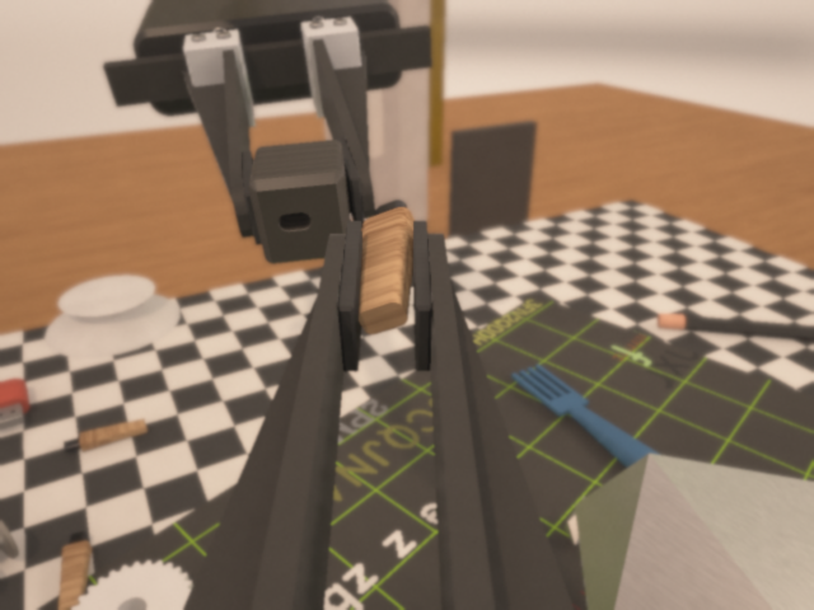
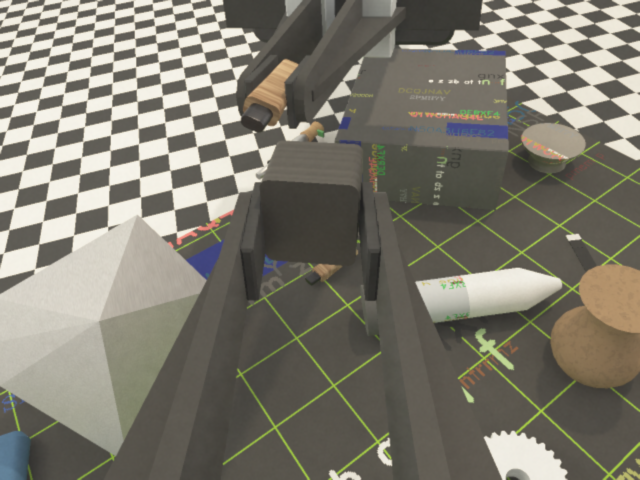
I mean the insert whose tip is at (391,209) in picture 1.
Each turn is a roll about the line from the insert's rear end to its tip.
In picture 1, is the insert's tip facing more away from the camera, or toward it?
Away
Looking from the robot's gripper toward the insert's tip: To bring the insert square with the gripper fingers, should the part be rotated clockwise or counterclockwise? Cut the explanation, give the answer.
Clockwise
